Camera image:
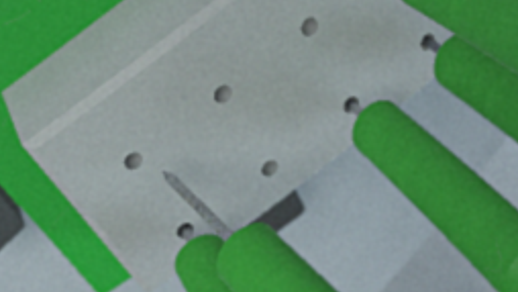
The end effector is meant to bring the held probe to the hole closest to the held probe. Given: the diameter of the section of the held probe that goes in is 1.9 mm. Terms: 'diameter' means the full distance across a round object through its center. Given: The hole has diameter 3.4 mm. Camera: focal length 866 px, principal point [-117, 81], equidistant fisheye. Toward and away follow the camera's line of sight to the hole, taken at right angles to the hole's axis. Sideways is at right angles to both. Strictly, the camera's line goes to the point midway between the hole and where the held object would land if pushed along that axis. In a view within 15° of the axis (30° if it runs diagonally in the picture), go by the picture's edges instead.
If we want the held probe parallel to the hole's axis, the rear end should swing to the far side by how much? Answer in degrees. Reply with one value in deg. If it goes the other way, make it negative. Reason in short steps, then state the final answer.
Tip at [162, 170]
30 mm back along its center line: [261, 268]
If it were straight, that would be at [226, 273]
The difference has a component of 16.9 px to the far side
At about 5.04 px/mm, that's 16.9 / 5.04 = 3.4 mm
Its rear end leans asin(3.4 / 30) = 7° that way, so its tip points to the near side
=> -7
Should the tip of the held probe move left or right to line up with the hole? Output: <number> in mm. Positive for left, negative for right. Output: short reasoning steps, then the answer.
Tip at [162, 170], hole at [133, 161]
Gap along the axis ≈ 4.0 mm
Pushed straight in, it lands at [155, 159]
Its miss has a component of 19.5 px right
Scale that way ≈ 5.81 px/mm
Offset = 19.5 / 5.81 = 3.4 mm
=> +3.4
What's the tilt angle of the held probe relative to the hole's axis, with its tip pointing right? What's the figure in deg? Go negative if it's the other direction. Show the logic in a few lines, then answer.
Tip at [162, 170]
30 mm back along its center line: [261, 268]
If it were straight, that would be at [226, 273]
The difference has a component of 32.7 px right
At about 7.06 px/mm, that's 32.7 / 7.06 = 4.6 mm
Its rear end leans asin(4.6 / 30) = 9° that way, so its tip points left
=> -9
